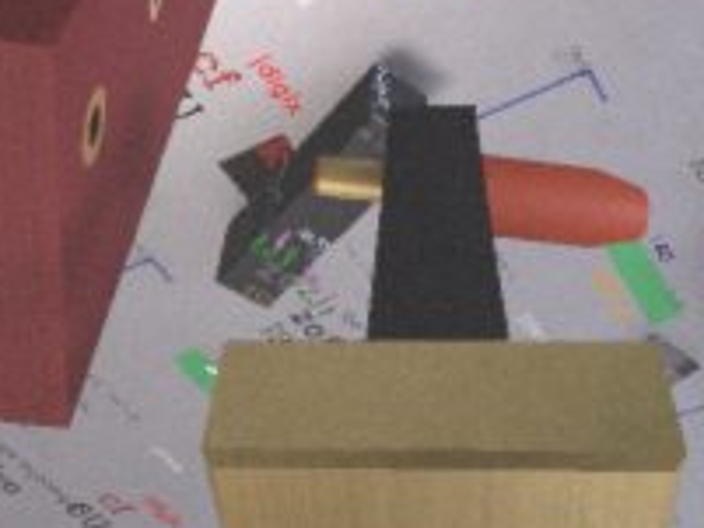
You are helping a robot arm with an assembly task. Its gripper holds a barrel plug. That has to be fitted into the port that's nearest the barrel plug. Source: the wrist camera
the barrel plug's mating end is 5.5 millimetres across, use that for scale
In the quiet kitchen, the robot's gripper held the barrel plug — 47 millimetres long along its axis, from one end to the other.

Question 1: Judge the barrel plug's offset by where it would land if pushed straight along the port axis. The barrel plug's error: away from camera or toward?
Away from the camera.

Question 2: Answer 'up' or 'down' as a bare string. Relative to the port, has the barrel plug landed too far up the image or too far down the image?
down

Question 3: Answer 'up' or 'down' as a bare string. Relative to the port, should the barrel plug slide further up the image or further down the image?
up

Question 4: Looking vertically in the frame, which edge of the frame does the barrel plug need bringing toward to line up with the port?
The top edge
